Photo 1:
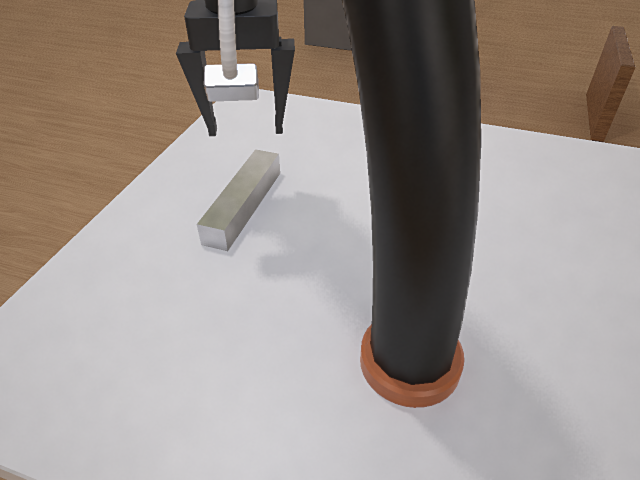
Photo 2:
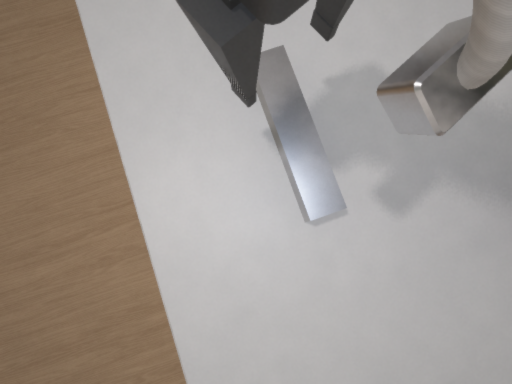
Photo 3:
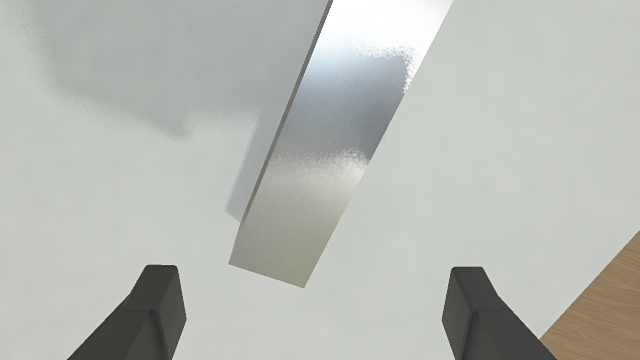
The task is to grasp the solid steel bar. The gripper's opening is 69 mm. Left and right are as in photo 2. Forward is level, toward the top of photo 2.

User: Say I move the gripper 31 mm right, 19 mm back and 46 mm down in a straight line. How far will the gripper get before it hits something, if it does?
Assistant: All the way
